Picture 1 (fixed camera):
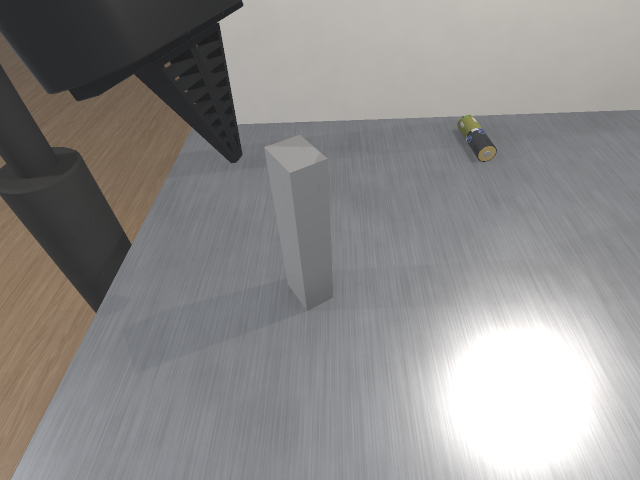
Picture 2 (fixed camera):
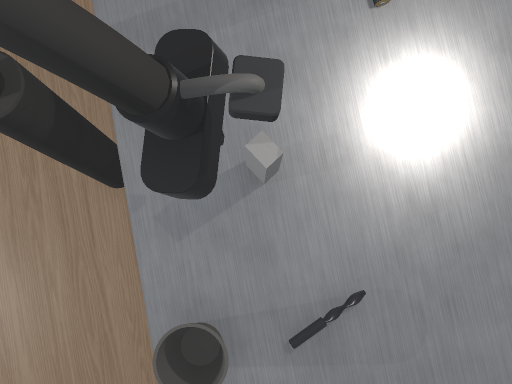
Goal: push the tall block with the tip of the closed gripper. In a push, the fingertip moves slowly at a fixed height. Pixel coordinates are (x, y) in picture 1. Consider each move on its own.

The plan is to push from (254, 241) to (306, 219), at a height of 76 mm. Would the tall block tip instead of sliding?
Yes

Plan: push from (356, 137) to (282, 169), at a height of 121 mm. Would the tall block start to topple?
Yes
